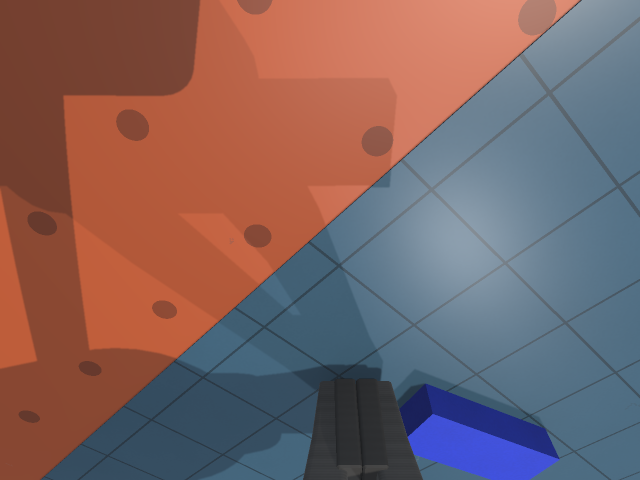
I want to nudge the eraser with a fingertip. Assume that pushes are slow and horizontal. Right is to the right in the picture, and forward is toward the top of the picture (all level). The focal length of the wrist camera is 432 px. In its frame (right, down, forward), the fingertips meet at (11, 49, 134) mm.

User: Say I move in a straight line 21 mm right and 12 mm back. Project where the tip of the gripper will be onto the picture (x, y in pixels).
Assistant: (416, 420)

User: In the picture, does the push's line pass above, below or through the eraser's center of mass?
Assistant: Through it

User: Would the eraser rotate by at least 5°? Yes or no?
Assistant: No
